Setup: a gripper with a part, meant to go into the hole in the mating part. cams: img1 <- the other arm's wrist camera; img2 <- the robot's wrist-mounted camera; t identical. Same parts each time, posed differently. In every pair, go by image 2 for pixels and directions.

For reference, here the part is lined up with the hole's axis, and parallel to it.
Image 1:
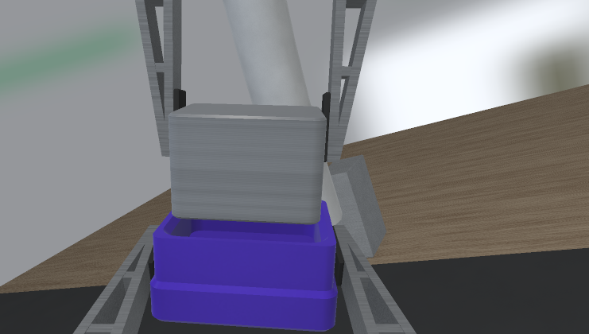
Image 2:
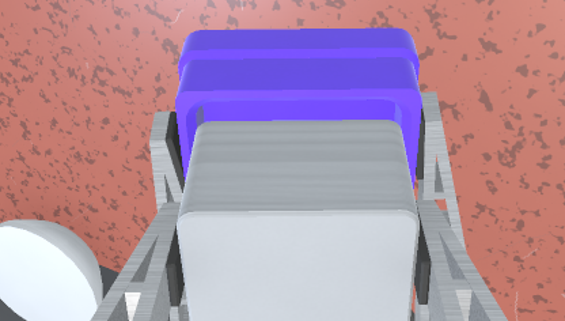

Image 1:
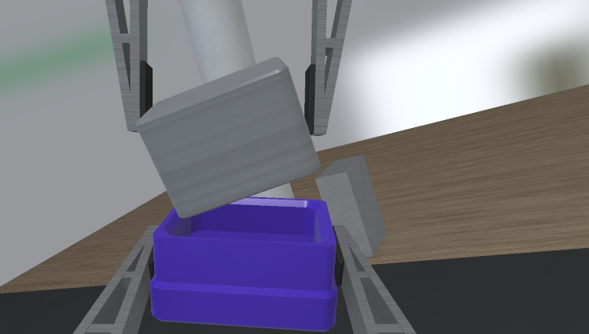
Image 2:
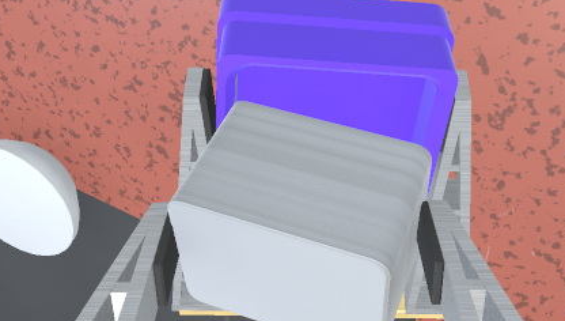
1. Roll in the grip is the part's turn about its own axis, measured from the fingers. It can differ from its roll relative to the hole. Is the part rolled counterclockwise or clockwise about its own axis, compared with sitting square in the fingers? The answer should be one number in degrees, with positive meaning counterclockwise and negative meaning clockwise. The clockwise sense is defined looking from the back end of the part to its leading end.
1
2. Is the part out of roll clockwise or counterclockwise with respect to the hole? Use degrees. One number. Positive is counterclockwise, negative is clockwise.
6
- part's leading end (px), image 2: (329, 174)
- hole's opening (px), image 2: (329, 137)
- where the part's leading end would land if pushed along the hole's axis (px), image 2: (328, 136)
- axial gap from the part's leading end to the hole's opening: 13.2 mm

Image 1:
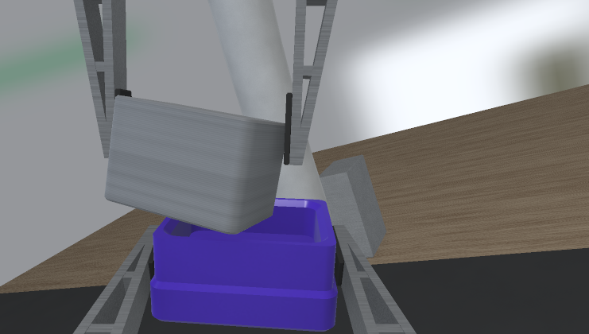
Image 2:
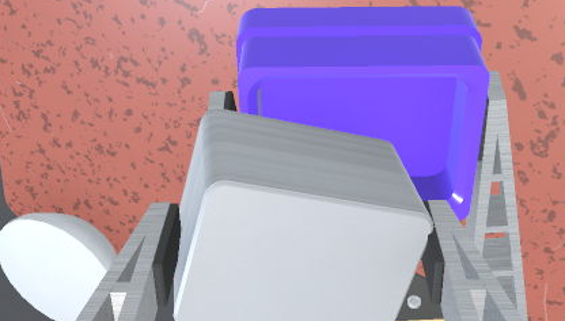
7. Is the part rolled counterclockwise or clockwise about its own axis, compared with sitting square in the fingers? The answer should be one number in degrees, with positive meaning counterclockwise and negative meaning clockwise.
-16
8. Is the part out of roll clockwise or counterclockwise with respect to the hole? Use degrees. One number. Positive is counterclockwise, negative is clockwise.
-17
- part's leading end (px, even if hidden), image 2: (284, 189)
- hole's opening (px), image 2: (360, 150)
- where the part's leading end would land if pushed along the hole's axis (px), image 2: (284, 176)
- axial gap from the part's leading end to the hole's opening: 4.6 mm

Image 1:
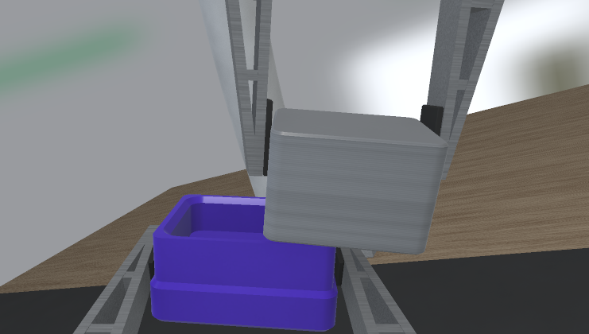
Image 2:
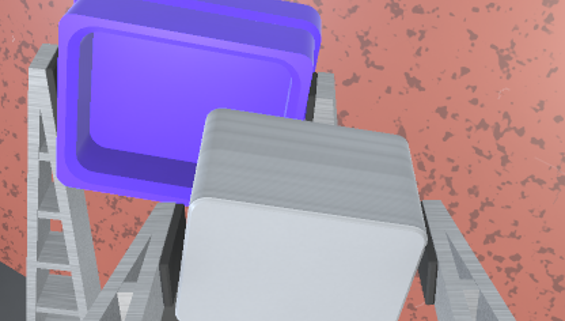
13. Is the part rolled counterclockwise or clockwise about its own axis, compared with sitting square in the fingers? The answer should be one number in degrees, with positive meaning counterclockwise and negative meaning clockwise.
-11
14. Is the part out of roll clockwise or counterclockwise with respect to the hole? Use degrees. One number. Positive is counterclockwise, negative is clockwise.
0
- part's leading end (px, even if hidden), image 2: (297, 181)
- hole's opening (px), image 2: (178, 124)
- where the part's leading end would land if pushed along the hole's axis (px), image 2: (297, 176)
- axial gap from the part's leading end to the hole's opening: 2.3 mm

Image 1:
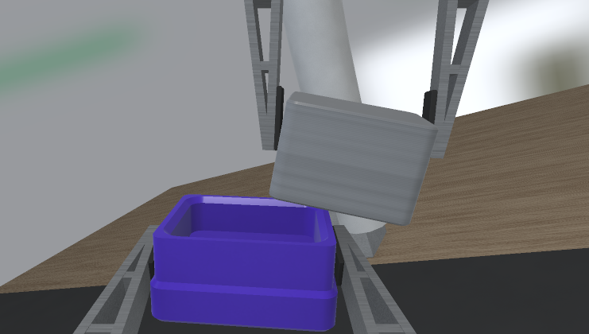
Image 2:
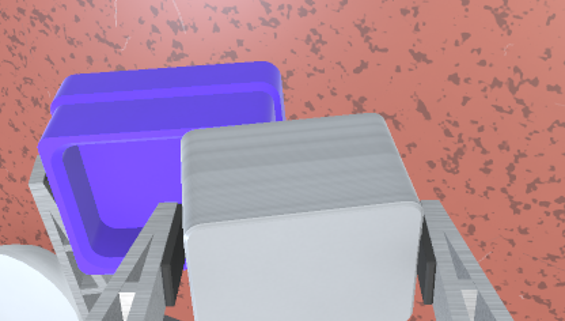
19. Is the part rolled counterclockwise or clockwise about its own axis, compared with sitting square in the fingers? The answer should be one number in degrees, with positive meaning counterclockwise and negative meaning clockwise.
0
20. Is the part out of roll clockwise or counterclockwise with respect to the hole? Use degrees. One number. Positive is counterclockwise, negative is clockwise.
-4
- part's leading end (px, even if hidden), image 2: (285, 181)
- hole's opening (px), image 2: (168, 205)
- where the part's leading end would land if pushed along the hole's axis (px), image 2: (286, 166)
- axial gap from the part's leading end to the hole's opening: 5.4 mm
